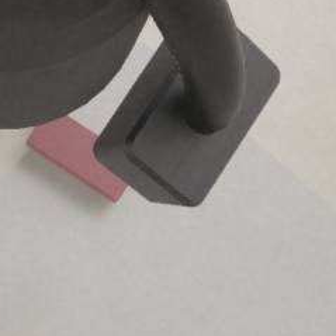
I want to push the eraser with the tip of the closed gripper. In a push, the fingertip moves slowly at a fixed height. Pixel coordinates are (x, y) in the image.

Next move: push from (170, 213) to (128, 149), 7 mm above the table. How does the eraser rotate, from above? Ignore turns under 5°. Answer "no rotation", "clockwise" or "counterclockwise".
counterclockwise
